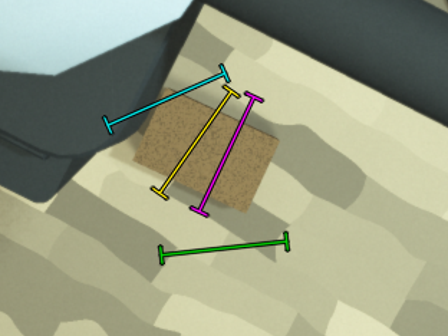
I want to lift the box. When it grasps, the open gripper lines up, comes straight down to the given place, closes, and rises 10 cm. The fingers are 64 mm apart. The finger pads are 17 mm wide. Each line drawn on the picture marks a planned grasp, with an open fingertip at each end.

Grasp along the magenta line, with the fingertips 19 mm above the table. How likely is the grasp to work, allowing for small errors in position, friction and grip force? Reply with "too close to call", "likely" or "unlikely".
likely
